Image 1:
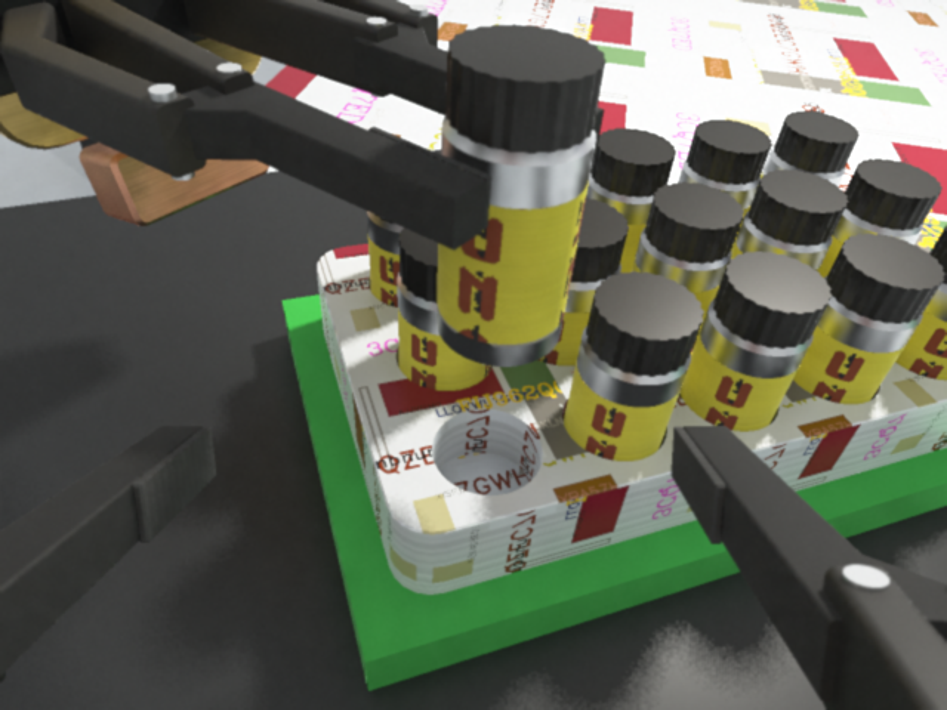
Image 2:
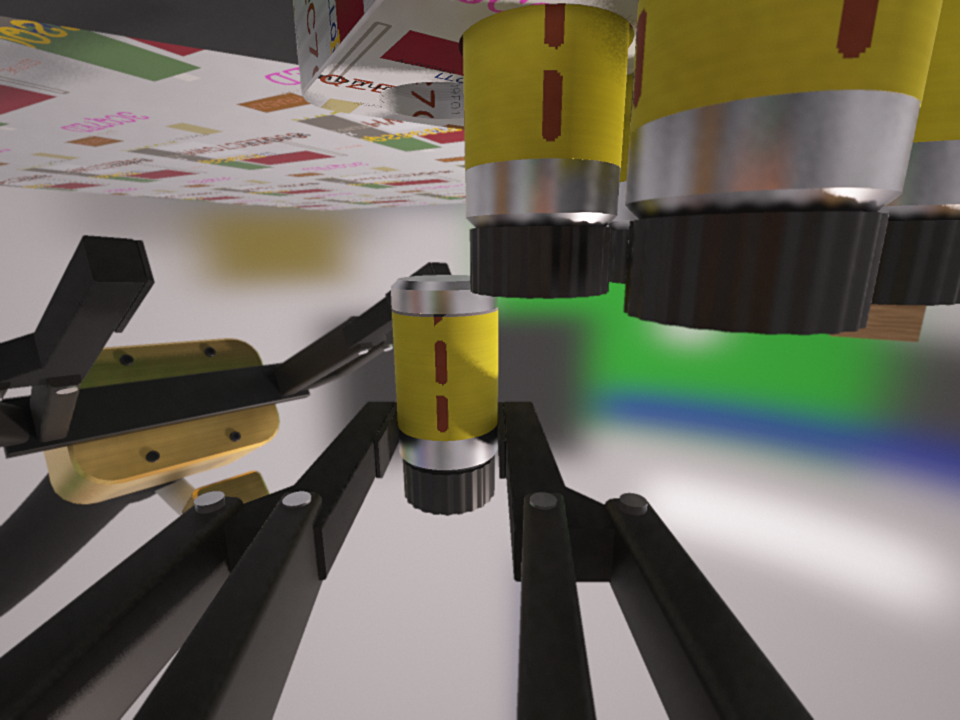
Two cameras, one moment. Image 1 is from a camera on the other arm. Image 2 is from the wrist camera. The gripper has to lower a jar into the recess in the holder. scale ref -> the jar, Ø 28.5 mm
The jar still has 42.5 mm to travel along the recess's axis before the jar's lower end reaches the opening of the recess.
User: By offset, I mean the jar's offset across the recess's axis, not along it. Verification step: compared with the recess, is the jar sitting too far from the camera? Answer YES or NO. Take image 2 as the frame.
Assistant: NO

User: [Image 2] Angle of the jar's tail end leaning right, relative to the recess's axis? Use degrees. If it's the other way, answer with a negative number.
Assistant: 0.0

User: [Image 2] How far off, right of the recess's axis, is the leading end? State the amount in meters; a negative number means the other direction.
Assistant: 0.000
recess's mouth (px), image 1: (487, 449)
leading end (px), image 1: (498, 330)
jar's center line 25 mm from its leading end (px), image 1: (507, 239)
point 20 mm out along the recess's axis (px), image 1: (492, 399)
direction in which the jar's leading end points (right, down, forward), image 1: [-0.07, 0.73, 0.68]
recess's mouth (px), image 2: (440, 102)
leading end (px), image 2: (444, 278)
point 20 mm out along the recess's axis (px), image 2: (442, 189)
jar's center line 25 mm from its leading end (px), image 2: (446, 368)
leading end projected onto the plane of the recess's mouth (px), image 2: (440, 101)
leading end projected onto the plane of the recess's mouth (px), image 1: (485, 448)

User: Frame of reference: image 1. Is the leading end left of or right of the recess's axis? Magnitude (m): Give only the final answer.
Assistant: 0.001 m left
